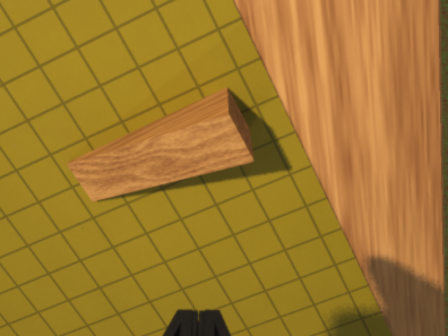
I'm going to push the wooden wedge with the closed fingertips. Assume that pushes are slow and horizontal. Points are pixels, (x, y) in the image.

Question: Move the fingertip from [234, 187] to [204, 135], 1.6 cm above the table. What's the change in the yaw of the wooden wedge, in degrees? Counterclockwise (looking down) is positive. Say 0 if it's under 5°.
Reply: 21
